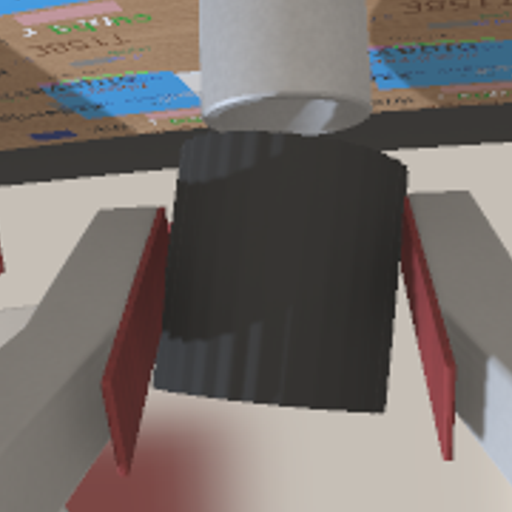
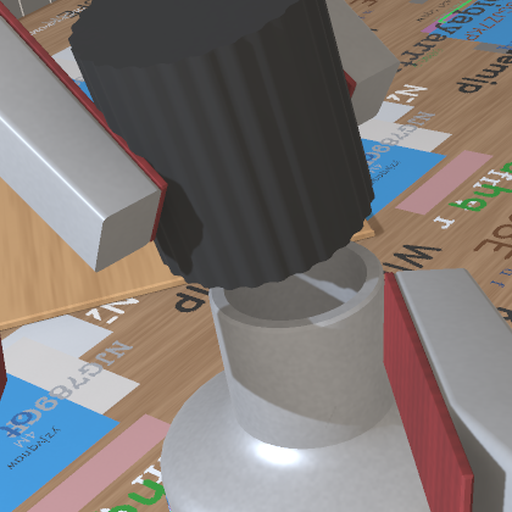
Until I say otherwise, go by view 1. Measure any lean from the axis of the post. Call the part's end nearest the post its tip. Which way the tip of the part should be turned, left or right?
It should be turned to the left.
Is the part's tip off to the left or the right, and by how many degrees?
The right, 9°
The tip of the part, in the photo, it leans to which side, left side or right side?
right
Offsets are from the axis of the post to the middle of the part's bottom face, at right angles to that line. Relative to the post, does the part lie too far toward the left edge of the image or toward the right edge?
It lies too far toward the right edge.
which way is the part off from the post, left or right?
right
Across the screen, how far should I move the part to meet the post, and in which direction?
0.8 mm to the left
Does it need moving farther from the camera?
Yes.
